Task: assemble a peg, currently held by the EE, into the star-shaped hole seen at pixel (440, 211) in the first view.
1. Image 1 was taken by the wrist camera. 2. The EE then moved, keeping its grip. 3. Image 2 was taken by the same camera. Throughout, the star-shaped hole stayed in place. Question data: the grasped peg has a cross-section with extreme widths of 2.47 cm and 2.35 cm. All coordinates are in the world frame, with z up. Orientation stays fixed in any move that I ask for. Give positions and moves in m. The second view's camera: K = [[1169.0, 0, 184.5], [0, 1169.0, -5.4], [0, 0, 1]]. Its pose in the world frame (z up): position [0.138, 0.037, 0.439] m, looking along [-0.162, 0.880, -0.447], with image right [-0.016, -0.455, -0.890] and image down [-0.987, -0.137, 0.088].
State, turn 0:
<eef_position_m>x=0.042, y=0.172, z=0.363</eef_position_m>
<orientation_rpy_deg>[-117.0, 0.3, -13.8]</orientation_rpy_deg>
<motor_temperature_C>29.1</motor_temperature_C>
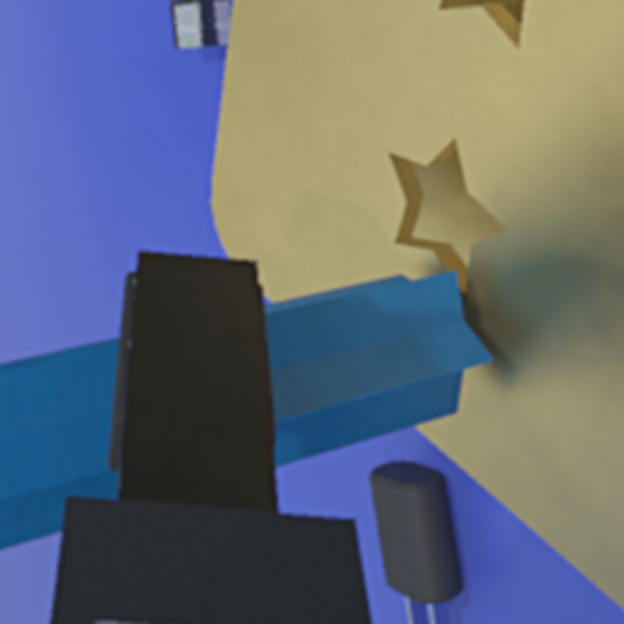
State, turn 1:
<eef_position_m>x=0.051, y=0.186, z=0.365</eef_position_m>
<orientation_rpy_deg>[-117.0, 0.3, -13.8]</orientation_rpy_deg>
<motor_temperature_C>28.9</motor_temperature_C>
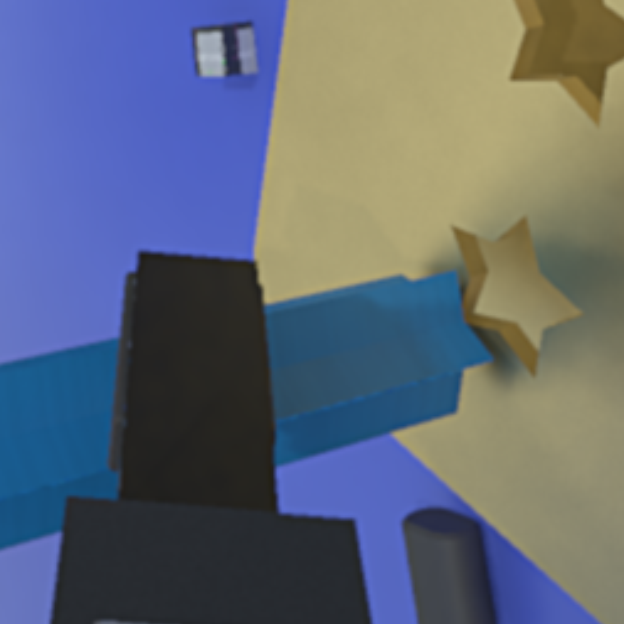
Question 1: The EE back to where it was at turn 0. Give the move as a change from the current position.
x=-0.009, y=-0.014, z=-0.002

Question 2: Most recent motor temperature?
28.9 C
